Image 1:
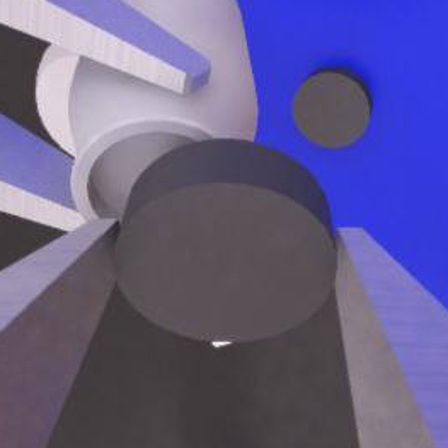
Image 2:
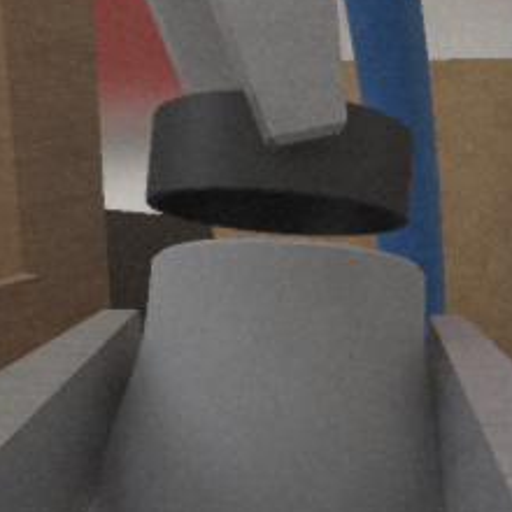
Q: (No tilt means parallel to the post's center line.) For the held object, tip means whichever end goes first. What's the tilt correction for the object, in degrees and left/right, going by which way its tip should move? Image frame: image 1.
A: 5.4° left
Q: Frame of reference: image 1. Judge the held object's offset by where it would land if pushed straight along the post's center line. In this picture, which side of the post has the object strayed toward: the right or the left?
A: It has strayed toward the right.
